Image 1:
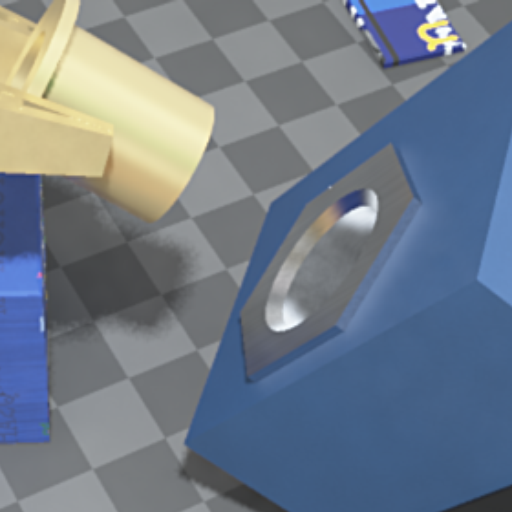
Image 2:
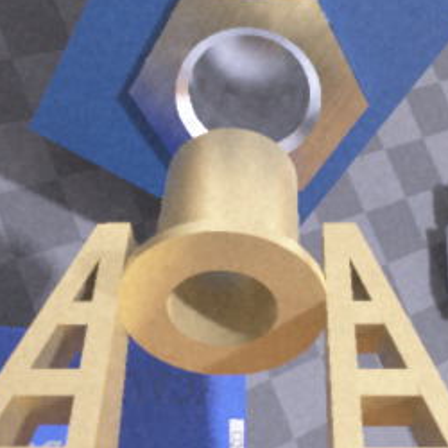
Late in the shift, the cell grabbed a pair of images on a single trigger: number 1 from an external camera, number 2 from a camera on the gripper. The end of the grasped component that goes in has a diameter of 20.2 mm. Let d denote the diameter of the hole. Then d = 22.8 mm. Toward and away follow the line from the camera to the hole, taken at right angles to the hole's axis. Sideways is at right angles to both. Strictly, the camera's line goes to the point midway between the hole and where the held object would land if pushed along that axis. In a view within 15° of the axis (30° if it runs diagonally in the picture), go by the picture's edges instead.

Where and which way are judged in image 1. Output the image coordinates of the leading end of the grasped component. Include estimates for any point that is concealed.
[178, 164]
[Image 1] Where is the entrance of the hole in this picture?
[319, 259]
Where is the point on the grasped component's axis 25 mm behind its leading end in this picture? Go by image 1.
[33, 82]
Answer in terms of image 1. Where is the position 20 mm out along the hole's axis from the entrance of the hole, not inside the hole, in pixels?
[221, 187]
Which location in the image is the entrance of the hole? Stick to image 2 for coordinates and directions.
[248, 99]
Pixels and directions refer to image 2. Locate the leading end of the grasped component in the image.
[232, 182]
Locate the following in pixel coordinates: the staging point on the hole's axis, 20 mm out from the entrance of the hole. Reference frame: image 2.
[238, 152]
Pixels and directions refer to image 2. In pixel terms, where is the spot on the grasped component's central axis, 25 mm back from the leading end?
[223, 299]
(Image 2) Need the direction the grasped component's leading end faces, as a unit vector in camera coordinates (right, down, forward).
[0.01, -0.68, 0.74]
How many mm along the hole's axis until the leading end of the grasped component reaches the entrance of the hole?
27.6 mm
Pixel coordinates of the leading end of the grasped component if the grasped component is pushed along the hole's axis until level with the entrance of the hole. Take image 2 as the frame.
[246, 104]
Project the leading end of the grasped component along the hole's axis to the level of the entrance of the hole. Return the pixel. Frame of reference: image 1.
[314, 263]
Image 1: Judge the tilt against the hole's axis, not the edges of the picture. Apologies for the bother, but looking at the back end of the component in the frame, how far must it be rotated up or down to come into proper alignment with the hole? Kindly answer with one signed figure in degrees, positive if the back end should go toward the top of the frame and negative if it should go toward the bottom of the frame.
+6°
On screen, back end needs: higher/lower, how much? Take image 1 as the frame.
Higher, 6°
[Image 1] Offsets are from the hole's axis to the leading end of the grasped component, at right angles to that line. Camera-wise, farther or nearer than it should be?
Farther
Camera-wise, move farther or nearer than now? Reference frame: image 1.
Nearer
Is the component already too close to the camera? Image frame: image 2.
No
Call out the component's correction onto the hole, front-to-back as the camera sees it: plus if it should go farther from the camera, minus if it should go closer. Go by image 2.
-1.2 mm
